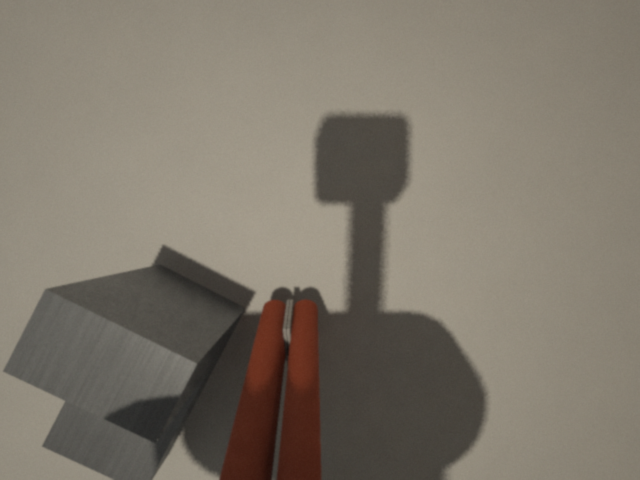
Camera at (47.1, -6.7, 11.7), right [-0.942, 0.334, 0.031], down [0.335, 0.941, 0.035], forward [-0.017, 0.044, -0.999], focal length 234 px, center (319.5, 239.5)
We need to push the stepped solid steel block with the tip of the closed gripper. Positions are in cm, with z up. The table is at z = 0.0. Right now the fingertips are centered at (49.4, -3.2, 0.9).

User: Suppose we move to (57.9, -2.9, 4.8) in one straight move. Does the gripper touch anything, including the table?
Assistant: Yes.

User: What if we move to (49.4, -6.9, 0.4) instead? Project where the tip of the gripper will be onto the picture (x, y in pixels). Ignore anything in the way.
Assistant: (266, 243)
